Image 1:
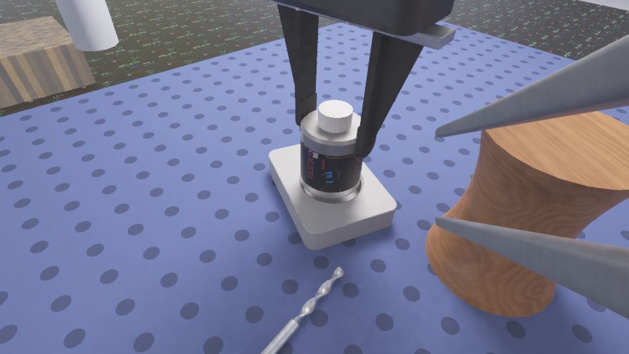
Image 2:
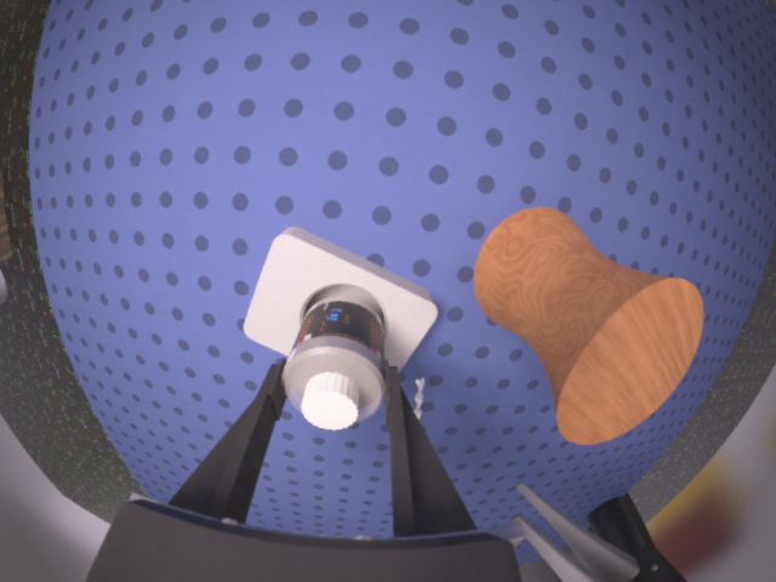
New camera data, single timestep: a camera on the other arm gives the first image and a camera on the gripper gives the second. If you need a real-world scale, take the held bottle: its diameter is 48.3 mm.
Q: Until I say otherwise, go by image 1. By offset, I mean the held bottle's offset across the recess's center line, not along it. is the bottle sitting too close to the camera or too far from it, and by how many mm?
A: too close to the camera, 2.3 mm
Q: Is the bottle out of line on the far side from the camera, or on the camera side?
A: On the camera side, 2.3 mm.
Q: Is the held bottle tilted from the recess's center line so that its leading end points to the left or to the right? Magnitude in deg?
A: 0.0°
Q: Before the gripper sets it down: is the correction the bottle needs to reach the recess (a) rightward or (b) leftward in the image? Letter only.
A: a
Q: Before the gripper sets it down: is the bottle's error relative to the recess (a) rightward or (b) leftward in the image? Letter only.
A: b
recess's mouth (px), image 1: (331, 180)
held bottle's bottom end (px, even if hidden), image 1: (329, 179)
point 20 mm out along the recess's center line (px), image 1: (333, 161)
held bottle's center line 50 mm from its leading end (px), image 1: (334, 127)
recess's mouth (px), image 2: (343, 324)
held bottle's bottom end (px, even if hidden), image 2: (343, 331)
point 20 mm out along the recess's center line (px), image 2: (339, 343)
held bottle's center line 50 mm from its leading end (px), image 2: (333, 387)
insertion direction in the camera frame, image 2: [0.00, -0.42, 0.91]
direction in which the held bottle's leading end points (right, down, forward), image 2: [0.00, -0.42, 0.91]
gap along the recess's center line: 2.9 mm
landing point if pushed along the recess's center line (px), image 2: (343, 328)
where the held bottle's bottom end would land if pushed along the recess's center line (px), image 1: (329, 181)
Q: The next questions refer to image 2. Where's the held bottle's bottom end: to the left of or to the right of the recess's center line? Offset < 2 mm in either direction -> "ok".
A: ok
